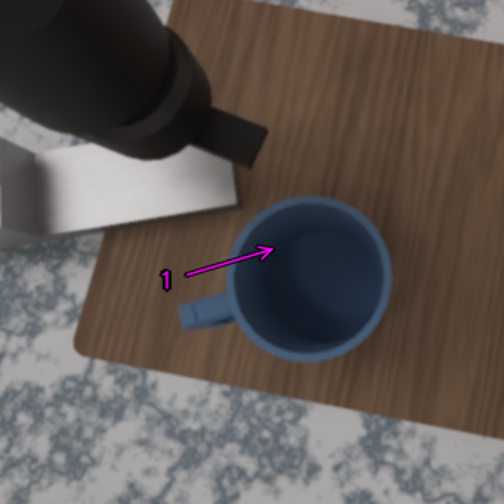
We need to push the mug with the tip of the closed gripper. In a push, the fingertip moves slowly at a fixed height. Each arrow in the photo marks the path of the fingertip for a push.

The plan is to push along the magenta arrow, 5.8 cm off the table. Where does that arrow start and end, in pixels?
From (186, 274) to (271, 249)

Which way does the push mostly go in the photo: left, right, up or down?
right

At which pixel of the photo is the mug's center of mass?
(309, 286)

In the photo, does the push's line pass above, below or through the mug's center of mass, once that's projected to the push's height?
Above it

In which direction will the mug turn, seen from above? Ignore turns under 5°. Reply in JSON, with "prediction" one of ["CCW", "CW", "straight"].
{"prediction": "CW"}
